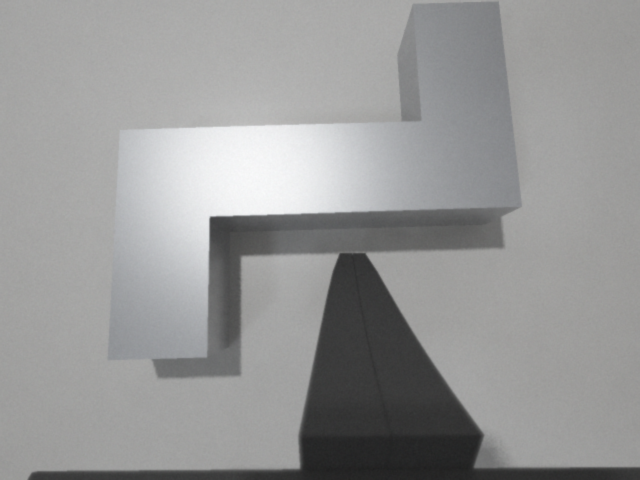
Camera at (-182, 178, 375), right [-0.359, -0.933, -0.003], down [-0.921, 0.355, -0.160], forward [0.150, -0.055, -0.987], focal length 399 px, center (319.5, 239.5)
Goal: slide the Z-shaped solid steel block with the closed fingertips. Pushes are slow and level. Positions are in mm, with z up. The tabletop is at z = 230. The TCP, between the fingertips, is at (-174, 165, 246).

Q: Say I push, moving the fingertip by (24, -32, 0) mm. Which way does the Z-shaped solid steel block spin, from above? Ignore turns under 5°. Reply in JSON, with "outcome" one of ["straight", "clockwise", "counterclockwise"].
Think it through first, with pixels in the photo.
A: The push goes from (351, 265) to (412, 165).
In the photo, it goes mostly up.
The center of mass is at (317, 181).
The push's line passes right of the center of mass.
Pushing up, right of the center of mass, turns it counterclockwise.
Answer: {"outcome": "counterclockwise"}

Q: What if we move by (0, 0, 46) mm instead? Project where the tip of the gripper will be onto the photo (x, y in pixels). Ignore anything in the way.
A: (368, 244)
